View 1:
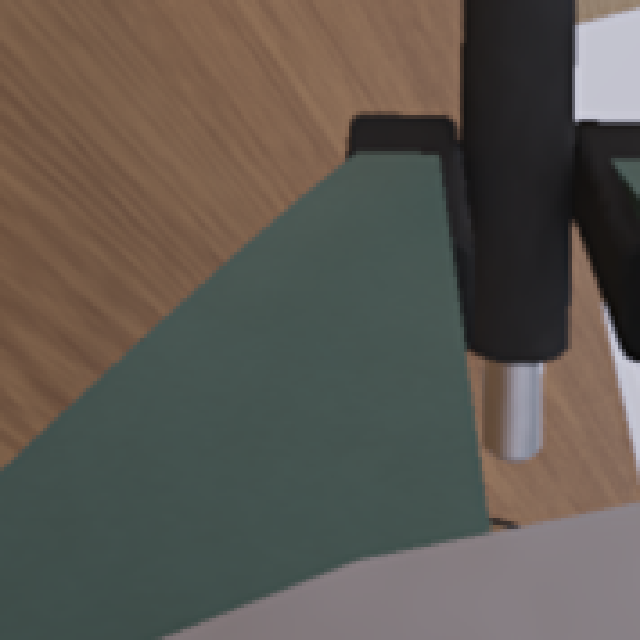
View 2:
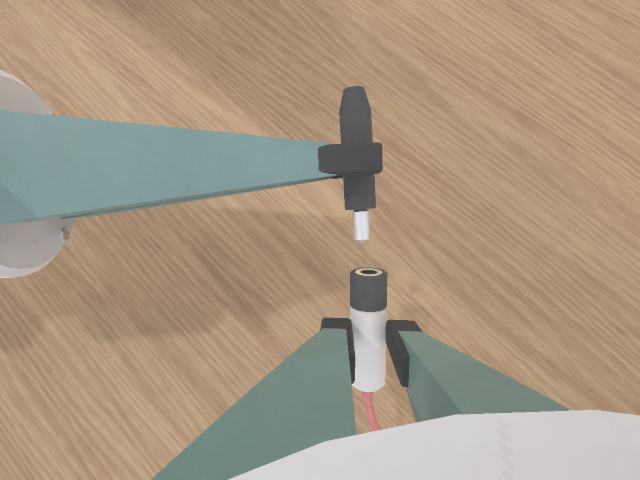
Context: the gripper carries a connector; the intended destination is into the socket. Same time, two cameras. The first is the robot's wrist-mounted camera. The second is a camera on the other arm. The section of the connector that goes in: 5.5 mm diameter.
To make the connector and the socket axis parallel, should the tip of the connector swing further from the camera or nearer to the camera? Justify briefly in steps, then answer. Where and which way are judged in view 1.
Tip at (510, 451)
30 mm back along its center line: (516, 139)
If it were straight, that would be at (544, 137)
The difference has a component of 5.2 px nearer to the camera
At about 2.68 px/mm, that's 5.2 / 2.68 = 1.9 mm
Its back end leans asin(1.9 / 30) = 4° that way, so its tip points further from the camera
Answer: Nearer

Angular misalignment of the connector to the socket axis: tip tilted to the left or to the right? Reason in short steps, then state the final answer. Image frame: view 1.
Tip at (510, 451)
30 mm back along its center line: (516, 139)
If it were straight, that would be at (544, 137)
The difference has a component of 27.5 px to the left
At about 10.97 px/mm, that's 27.5 / 10.97 = 2.5 mm
Its back end leans asin(2.5 / 30) = 5° that way, so its tip points to the right
Answer: Right

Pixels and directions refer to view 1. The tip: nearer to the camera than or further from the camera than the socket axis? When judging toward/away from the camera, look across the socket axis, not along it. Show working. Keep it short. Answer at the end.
View 1: tip at (510, 451), socket at (492, 549)
View 2: tip at (362, 241), socket at (368, 272)
Let g be the gap along the axis, d the offset away from view 1's camera, and s the offset to the right in view 1
s ≈ 0.7 mm
In view 1 it looks 8.5 mm out along the axis: 0.88 g + 0.48 d = 8.5
In view 2 it looks -2.3 mm across the axis (right is positive): 1.0 d + 0.04 s = -2.3
Solving: g = 10.9 mm, d = -2.3 mm
Answer: Nearer

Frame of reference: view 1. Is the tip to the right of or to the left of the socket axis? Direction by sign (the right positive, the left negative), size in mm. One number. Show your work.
Tip at (510, 451), socket at (492, 549)
Gap along the axis ≈ 10.9 mm
Pushed straight in, it lands at (498, 564)
Its miss has a component of 7.6 px to the right
Scale that way ≈ 10.75 px/mm
Offset = 7.6 / 10.75 = 0.7 mm
Answer: +0.7
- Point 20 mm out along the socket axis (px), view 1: (514, 345)
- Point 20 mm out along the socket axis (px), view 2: (369, 214)
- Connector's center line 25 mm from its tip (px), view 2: (358, 166)
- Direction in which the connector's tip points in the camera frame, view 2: [0.07, 0.99, 0.10]
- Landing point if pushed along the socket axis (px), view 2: (362, 272)

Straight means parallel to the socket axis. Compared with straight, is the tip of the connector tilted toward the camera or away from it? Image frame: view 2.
The tip is tilted 5° toward the camera.

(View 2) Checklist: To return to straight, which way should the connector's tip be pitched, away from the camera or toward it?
The tip should be pitched 5° away from the camera.
